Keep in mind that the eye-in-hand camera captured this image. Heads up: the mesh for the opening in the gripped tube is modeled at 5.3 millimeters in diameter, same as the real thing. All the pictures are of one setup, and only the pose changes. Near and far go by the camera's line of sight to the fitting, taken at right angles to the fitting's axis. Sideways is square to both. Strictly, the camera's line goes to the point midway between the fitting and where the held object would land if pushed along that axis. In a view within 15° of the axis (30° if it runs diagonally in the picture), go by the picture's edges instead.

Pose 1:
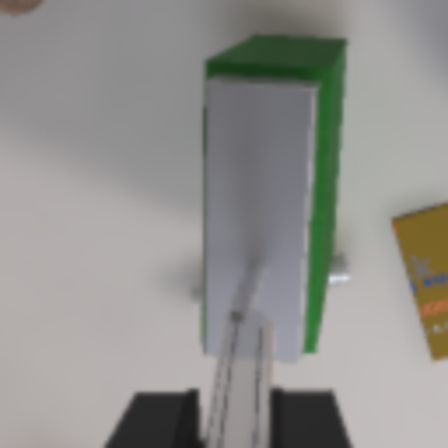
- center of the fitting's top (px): (236, 317)

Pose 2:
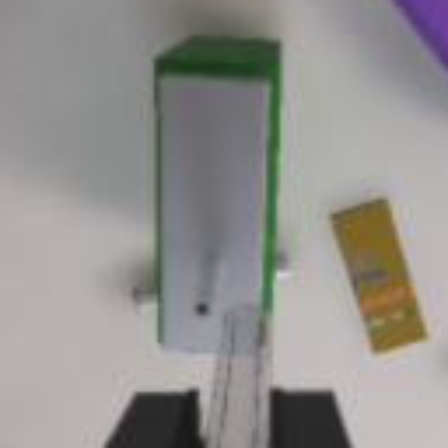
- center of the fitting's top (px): (202, 309)

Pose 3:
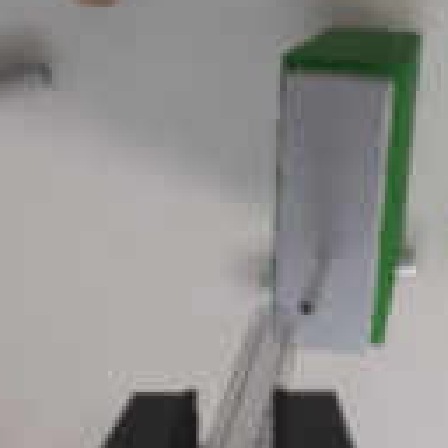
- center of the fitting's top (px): (306, 308)

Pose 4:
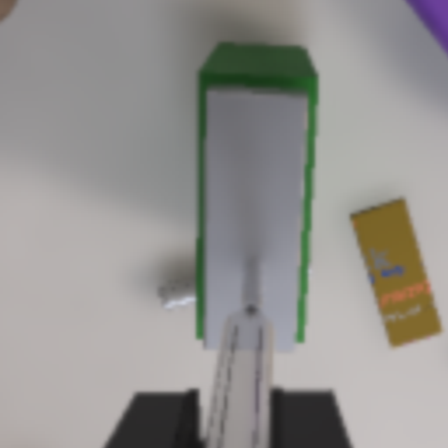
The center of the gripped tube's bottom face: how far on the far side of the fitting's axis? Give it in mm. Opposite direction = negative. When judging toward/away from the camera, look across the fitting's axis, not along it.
-2.9
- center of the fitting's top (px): (251, 310)

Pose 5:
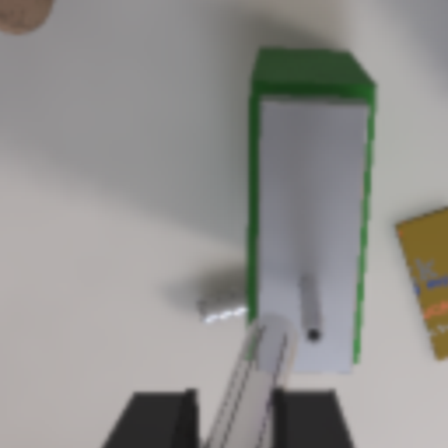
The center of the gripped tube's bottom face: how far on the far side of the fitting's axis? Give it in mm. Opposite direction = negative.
-2.7
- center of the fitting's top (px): (313, 335)

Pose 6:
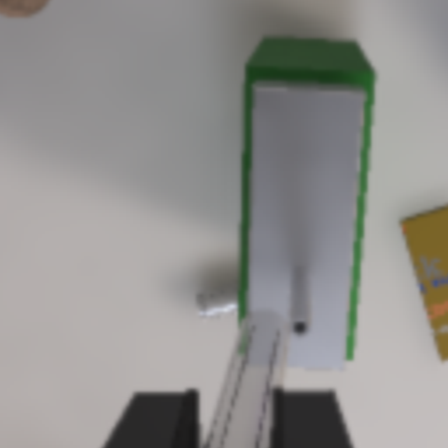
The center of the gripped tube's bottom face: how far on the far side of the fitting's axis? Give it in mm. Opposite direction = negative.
+0.6
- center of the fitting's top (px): (299, 327)

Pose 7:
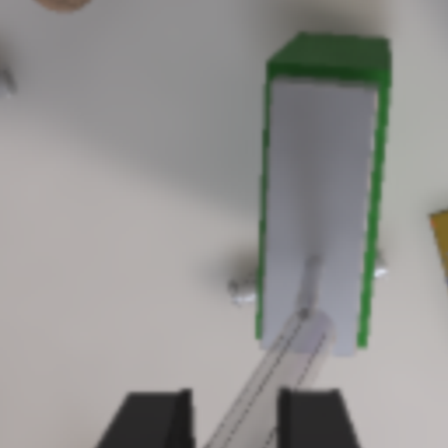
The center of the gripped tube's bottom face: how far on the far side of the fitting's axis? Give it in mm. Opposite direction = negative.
-1.4
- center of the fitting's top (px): (304, 313)

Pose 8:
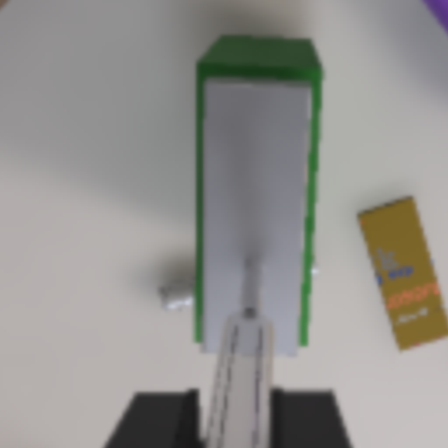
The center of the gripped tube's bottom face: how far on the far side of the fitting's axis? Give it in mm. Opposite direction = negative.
0.0
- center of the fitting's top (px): (249, 313)
